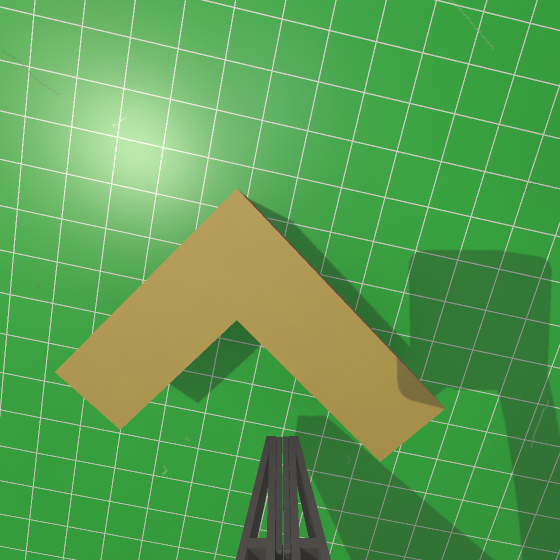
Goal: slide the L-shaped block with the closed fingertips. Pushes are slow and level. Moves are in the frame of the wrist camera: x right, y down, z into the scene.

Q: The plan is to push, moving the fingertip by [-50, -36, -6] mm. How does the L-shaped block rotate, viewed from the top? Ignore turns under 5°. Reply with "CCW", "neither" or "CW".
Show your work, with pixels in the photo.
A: The push goes from [282, 448] to [107, 335].
In the photo, it goes mostly left.
The center of mass is at [256, 321]. Projected to the push's height, it's at [255, 327].
The push's line passes below the center of mass.
Pushing left, below the center of mass, turns it clockwise.
Answer: CW

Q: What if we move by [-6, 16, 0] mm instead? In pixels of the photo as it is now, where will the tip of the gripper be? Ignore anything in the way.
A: [263, 500]
